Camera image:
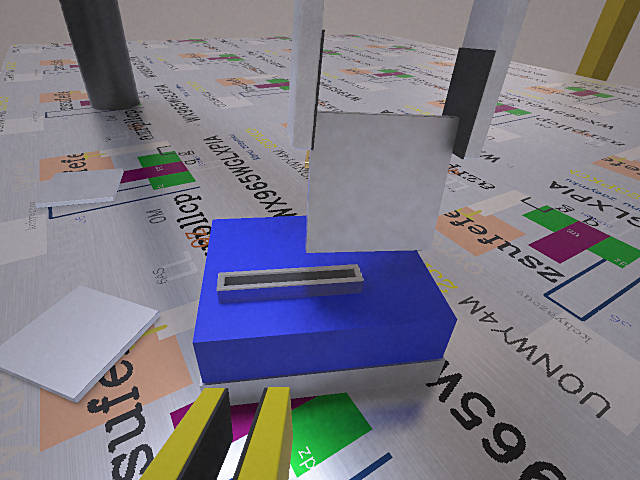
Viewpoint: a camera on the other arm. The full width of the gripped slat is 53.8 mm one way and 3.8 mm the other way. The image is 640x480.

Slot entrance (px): x=291, y=276
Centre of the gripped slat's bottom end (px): x=368, y=249
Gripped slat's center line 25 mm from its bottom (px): x=376, y=193
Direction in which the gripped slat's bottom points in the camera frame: [-0.06, 0.89, 0.45]
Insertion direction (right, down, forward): [-0.04, 0.81, 0.59]
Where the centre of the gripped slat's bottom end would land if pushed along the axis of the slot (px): x=365, y=270
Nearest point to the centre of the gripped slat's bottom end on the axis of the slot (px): x=291, y=255
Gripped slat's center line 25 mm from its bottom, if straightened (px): x=377, y=197

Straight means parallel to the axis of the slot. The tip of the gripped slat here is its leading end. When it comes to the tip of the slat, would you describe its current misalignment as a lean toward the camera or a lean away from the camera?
Toward

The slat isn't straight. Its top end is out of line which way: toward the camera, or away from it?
away

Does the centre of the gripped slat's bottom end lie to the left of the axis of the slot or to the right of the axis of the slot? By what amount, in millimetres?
31.9 mm right

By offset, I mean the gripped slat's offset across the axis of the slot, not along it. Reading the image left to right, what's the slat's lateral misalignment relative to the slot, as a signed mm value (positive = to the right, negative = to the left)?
+31.9 mm

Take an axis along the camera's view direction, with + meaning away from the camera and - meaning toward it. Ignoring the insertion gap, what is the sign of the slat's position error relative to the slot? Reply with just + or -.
+

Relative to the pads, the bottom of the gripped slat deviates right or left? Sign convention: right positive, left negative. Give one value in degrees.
2
